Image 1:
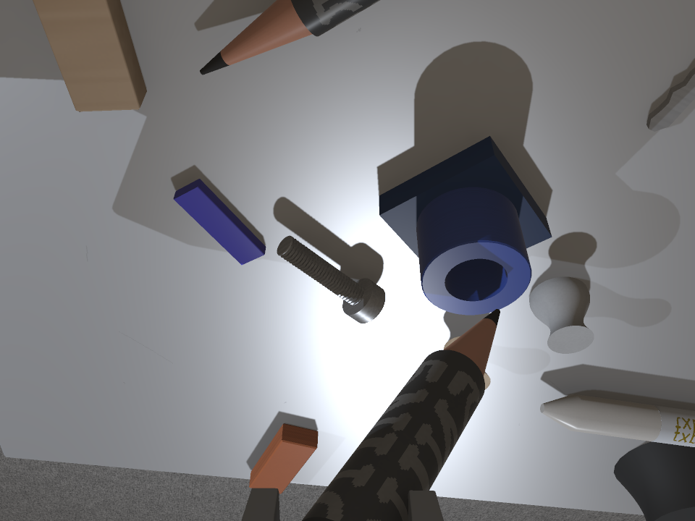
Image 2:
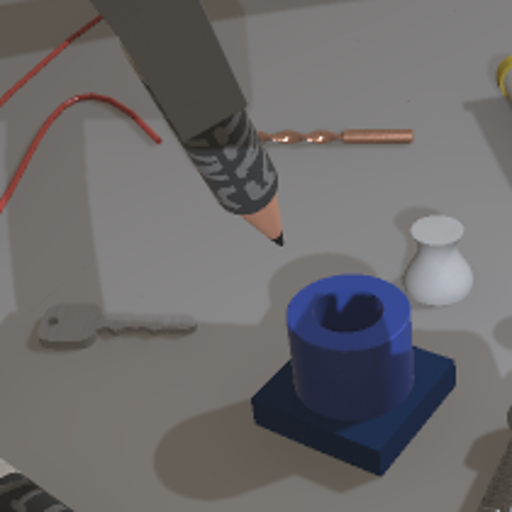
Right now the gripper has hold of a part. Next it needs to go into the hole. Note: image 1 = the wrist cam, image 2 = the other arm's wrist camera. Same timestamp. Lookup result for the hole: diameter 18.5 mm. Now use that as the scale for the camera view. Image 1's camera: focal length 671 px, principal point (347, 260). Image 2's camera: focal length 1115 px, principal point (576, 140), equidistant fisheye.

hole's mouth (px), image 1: (476, 280)
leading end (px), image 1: (497, 311)
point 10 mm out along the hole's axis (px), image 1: (480, 306)
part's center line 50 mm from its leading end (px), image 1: (422, 424)
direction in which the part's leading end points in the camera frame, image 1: [0.47, -0.37, 0.80]
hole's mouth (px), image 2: (348, 310)
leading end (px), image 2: (281, 243)
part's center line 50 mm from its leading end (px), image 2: (225, 148)
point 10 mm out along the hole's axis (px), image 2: (345, 278)
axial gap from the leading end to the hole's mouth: 25.1 mm
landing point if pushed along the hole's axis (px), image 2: (290, 325)
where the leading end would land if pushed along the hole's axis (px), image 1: (484, 242)
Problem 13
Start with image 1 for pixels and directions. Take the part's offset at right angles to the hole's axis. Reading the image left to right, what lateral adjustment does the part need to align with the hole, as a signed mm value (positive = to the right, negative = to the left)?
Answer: -4.2 mm
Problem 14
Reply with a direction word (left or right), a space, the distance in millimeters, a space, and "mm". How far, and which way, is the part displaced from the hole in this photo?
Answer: right 4.2 mm
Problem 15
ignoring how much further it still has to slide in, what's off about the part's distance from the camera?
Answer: it's too close
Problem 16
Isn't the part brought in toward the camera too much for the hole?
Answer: Yes
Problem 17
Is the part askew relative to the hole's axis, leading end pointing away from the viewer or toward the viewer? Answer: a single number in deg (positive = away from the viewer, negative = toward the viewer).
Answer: 27
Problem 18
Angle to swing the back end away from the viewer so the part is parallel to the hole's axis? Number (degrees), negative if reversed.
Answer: 27
